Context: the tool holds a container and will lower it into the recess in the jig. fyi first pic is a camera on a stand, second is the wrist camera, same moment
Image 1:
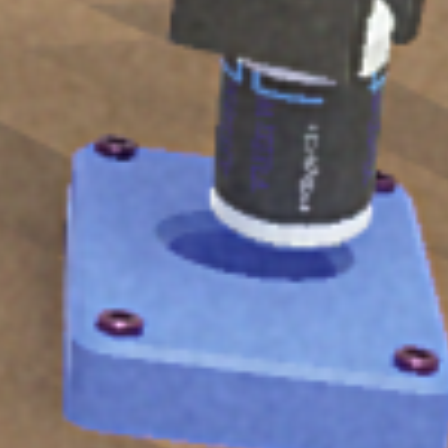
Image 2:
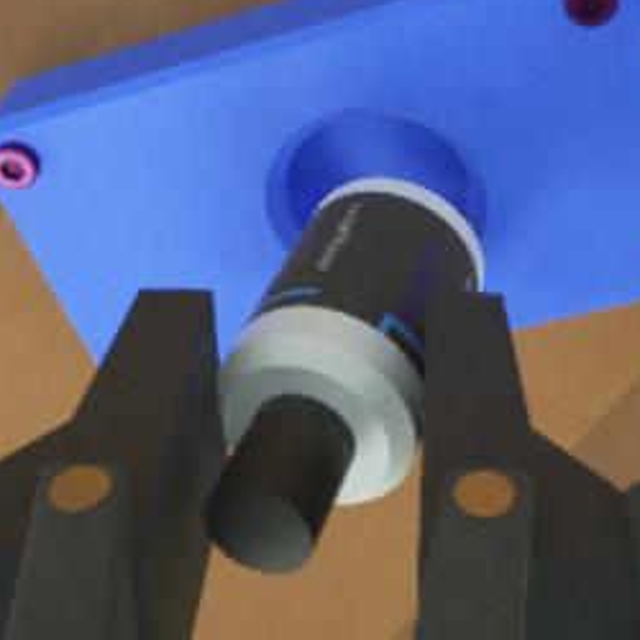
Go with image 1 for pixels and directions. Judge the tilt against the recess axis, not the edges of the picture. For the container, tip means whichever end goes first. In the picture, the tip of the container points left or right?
right

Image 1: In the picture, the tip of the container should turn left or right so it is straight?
left

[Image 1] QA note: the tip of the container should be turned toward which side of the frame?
Left

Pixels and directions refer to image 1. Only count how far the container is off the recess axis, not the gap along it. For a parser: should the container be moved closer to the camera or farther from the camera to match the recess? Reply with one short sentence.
It should be moved closer to the camera.

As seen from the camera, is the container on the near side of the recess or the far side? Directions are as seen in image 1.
far

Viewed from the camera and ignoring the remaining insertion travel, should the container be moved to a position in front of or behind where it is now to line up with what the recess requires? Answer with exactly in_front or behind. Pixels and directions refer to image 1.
in_front

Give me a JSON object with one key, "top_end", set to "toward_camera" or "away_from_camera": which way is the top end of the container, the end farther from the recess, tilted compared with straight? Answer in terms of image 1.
{"top_end": "toward_camera"}

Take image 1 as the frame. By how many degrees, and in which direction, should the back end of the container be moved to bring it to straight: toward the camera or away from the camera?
11°, away from the camera

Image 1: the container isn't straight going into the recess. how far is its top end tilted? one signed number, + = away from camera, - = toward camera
-11°

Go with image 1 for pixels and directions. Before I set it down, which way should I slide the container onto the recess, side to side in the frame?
Left

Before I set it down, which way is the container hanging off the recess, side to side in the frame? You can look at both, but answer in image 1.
Right

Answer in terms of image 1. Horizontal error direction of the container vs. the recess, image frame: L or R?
R
